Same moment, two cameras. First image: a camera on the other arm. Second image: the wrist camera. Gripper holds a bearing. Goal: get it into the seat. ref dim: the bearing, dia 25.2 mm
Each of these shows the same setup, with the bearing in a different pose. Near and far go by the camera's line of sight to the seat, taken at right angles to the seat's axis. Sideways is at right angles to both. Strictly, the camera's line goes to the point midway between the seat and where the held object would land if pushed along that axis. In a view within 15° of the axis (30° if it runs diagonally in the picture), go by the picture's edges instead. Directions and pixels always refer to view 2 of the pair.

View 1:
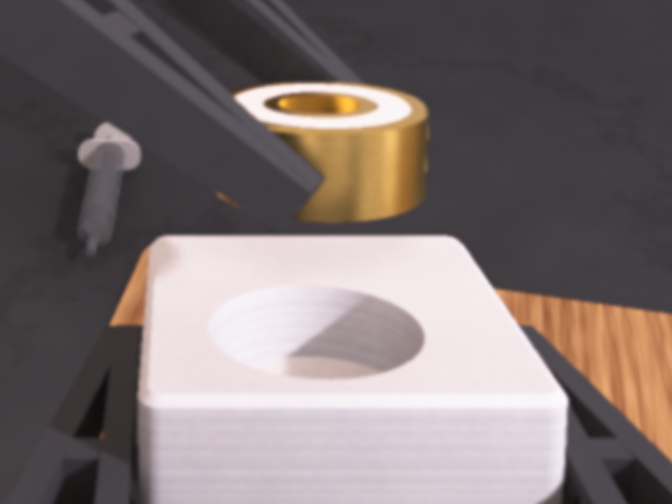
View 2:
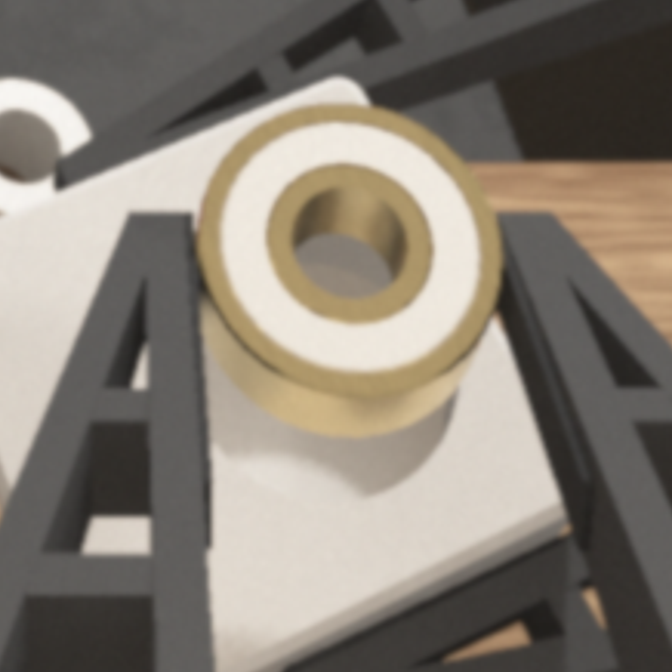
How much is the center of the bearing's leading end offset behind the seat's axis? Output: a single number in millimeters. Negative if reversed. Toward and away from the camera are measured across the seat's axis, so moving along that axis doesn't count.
0.0
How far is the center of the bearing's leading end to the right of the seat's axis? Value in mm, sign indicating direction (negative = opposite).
0.0
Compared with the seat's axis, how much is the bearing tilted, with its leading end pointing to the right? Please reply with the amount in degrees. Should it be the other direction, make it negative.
0
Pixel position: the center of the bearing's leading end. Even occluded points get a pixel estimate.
(338, 286)
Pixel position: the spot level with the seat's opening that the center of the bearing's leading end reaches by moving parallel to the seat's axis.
(320, 356)

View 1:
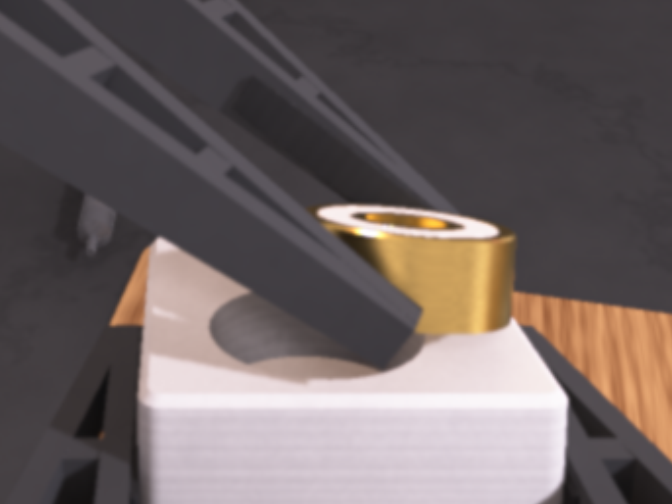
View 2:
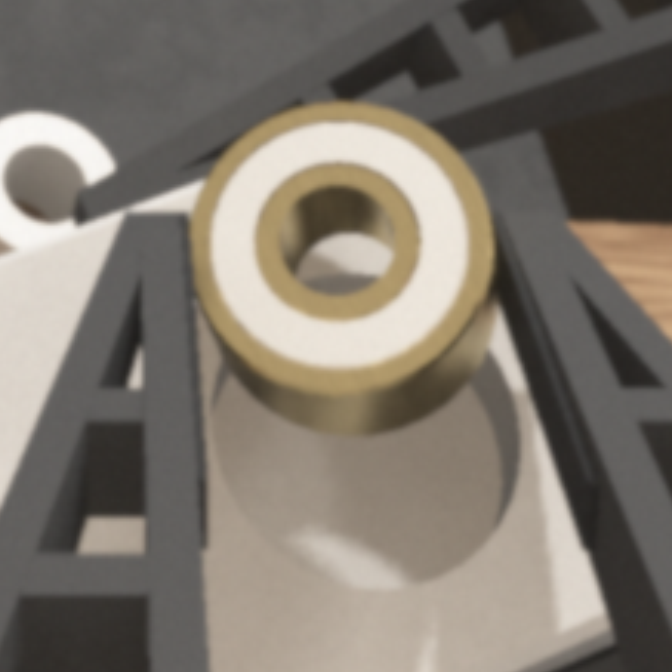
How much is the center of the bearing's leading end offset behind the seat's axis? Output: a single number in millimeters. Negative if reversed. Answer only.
9.2
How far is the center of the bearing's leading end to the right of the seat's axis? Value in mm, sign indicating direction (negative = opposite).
-4.2
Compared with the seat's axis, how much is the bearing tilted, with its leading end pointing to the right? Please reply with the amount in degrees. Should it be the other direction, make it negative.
11
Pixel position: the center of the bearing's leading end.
(349, 286)
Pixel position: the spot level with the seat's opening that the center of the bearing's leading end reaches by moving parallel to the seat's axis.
(345, 305)

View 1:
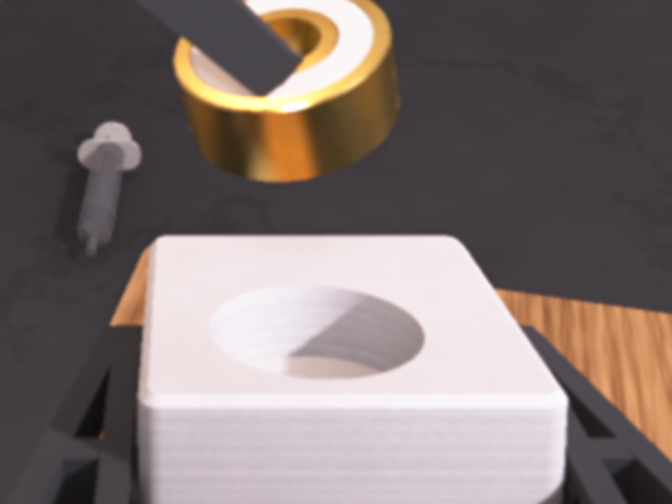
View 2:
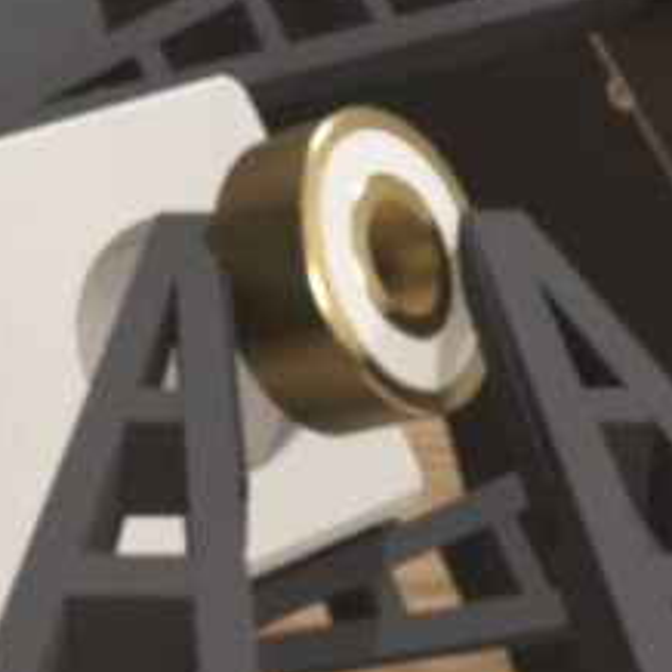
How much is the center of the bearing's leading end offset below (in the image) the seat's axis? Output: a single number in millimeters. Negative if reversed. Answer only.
3.3
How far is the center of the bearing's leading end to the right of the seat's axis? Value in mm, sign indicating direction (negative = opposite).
0.0
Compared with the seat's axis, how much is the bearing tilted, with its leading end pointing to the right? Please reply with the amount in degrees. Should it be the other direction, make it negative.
-26
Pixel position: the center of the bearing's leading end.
(311, 282)
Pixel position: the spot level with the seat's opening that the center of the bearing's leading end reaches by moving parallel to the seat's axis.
(202, 373)
